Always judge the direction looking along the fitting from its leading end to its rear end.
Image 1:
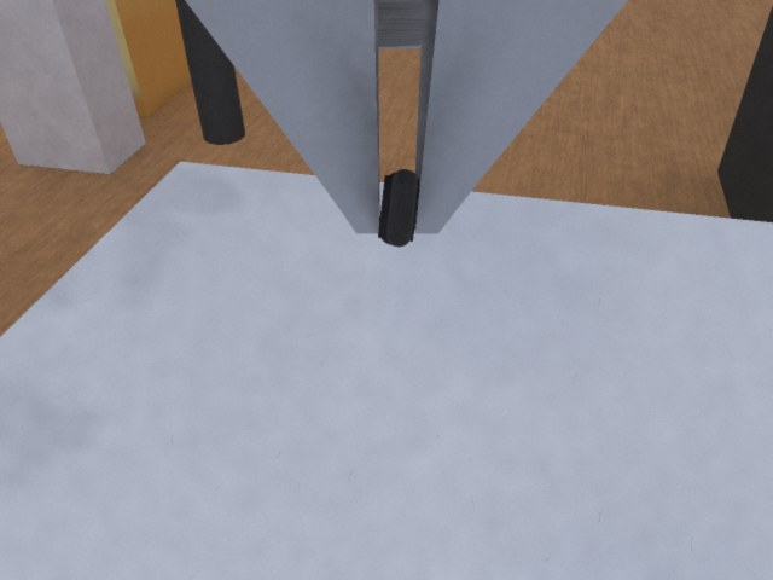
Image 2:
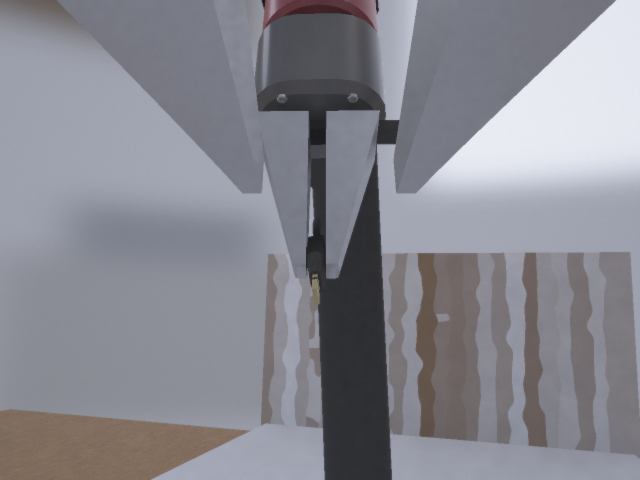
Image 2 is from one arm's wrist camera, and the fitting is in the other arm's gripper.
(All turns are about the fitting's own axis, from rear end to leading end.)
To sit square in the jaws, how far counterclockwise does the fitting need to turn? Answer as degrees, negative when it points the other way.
-7
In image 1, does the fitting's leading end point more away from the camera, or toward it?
Away
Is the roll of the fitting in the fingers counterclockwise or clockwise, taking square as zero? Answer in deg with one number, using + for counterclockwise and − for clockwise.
7
